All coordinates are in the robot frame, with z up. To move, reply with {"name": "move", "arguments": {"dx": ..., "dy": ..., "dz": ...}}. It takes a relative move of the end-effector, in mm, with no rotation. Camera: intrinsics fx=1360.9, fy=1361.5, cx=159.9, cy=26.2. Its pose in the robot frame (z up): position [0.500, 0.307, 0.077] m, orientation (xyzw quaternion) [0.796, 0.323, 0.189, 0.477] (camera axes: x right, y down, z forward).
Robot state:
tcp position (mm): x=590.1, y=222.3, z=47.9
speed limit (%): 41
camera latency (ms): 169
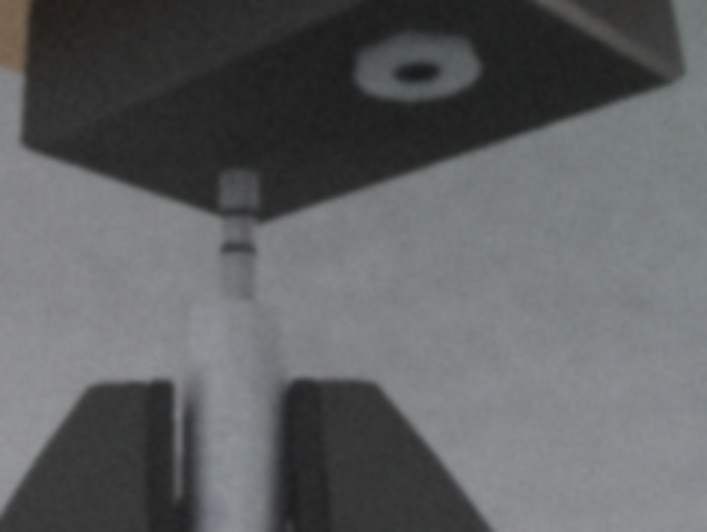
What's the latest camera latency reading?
169 ms

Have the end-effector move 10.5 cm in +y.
{"name": "move", "arguments": {"dx": 0.0, "dy": 105.0, "dz": 0.0}}
